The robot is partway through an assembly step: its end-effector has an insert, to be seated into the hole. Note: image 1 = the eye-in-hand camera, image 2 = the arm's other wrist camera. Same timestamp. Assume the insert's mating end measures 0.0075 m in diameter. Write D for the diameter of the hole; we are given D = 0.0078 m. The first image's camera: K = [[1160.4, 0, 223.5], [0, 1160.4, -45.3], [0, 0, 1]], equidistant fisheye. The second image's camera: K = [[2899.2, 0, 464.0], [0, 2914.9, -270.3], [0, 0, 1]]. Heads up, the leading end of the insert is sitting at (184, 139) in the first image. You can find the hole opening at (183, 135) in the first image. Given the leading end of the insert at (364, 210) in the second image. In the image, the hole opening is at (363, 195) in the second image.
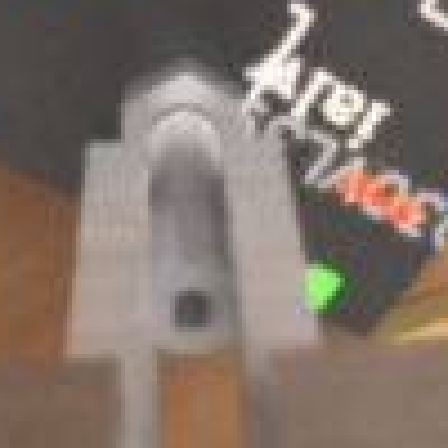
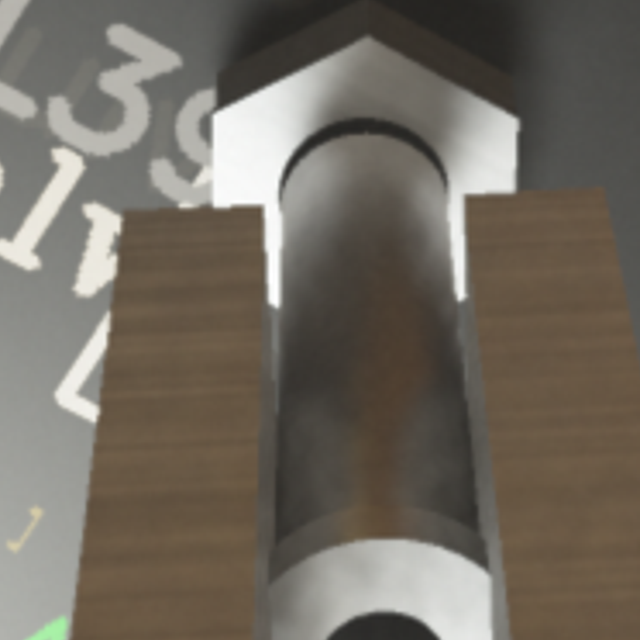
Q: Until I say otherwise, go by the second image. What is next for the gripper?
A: It's lined up and straight, so push it straight in.
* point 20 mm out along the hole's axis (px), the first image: (190, 228)
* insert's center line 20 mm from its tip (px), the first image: (188, 235)
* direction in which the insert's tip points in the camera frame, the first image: [-0.05, -0.32, 0.94]
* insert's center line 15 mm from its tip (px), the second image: (371, 391)
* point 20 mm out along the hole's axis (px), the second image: (367, 443)
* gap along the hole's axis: 1.2 mm
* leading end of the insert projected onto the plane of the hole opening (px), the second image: (364, 197)
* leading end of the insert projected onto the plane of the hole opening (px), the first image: (183, 134)

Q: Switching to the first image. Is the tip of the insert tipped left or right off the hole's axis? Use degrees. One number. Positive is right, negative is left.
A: 0.6
